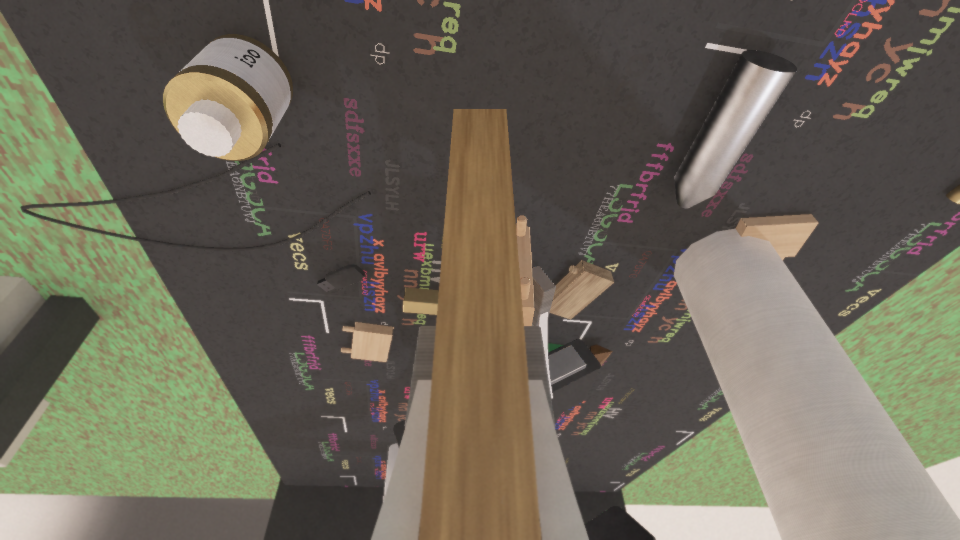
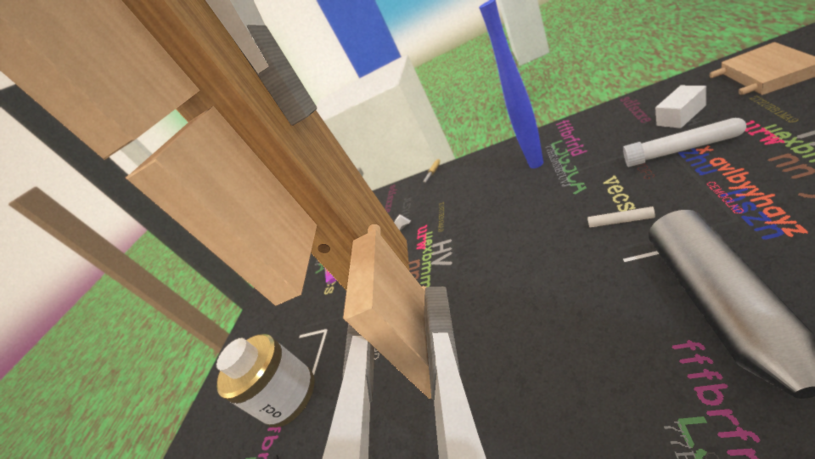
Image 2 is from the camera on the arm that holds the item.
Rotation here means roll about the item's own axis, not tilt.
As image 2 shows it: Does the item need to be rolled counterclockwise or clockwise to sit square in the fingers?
clockwise
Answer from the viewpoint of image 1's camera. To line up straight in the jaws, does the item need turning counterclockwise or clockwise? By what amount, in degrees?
30 degrees counterclockwise
